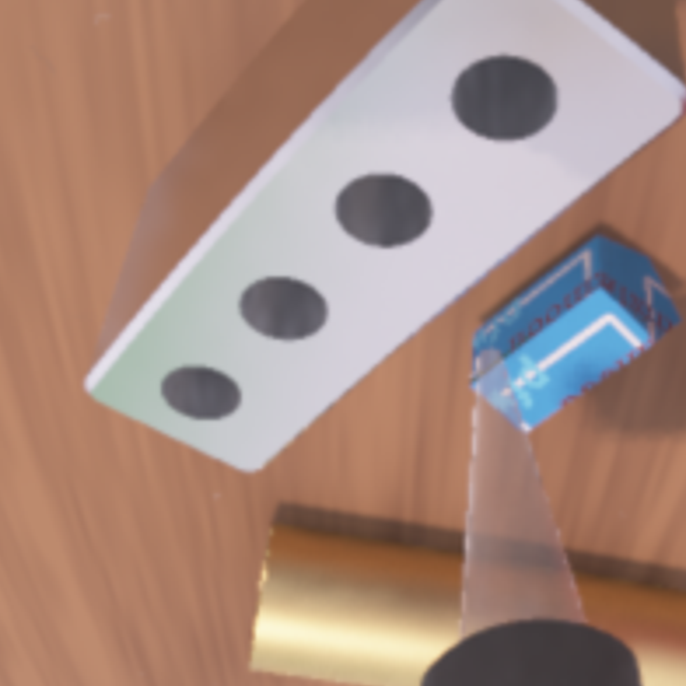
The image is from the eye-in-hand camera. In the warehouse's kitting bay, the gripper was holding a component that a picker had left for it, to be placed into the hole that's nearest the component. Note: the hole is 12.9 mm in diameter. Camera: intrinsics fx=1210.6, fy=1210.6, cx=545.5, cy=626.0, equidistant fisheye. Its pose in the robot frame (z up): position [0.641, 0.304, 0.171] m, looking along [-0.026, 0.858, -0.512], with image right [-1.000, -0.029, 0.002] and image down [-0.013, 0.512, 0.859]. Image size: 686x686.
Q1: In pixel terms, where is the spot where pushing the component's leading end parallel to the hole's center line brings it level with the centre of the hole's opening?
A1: (498, 147)

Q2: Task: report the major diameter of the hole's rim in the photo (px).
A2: 108 px

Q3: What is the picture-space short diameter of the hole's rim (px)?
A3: 87 px

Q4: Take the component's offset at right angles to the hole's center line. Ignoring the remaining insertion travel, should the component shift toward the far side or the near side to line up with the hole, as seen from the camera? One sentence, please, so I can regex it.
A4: It should shift toward the near side.

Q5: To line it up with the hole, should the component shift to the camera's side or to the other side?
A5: the camera's side

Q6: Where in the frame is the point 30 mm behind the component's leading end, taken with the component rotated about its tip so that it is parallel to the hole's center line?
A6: (481, 606)

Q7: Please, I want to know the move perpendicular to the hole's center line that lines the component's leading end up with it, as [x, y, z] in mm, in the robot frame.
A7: [-0.7, -7.3, 0.0]

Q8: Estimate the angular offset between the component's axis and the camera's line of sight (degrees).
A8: 42 degrees

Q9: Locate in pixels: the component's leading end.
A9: (490, 357)

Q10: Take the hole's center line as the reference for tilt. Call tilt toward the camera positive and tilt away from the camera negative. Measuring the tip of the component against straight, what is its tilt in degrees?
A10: -4°

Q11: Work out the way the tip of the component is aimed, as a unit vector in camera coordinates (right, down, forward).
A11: [-0.11, -0.82, 0.57]

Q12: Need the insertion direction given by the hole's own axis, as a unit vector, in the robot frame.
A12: [0.00, 0.00, -1.00]

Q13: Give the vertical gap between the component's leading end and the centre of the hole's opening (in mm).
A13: 36.2 mm

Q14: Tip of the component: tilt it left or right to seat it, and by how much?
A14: Right by 6°

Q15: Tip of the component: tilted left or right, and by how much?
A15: Left by 6°

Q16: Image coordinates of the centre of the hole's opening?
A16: (504, 99)
